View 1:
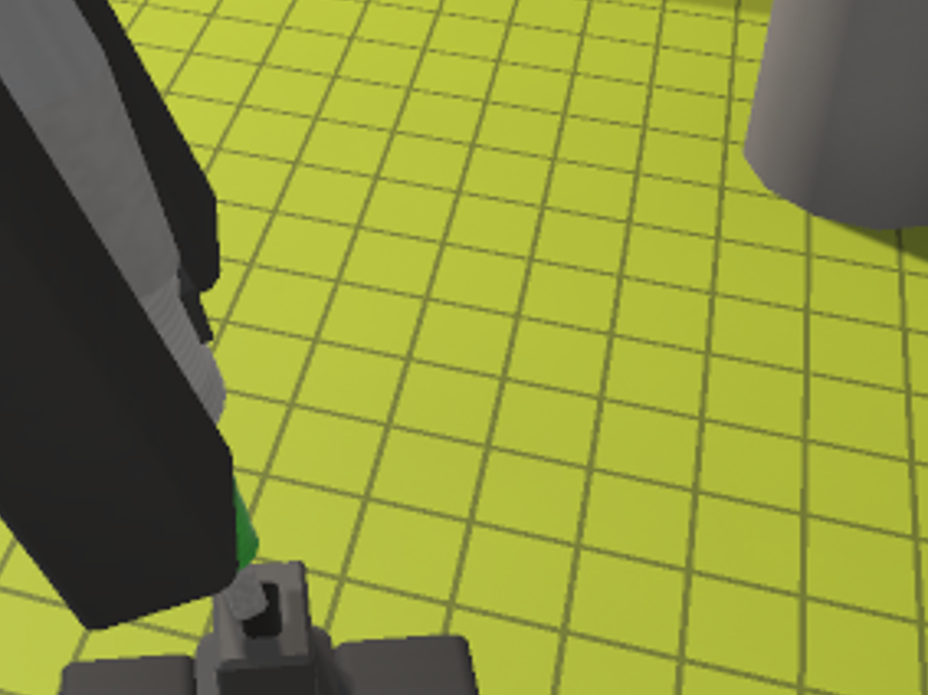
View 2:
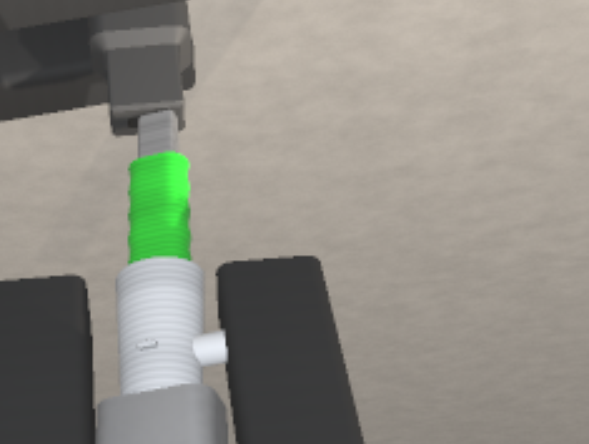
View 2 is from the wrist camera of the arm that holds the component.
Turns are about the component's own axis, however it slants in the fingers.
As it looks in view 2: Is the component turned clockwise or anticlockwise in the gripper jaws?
anticlockwise
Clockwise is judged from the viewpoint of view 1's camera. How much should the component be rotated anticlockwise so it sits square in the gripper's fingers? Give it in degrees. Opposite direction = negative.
-17.9
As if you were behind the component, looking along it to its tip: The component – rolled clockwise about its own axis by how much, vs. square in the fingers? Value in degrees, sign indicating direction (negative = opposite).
-17.9
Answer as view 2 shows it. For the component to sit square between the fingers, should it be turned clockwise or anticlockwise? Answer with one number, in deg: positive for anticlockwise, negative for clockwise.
-17.9
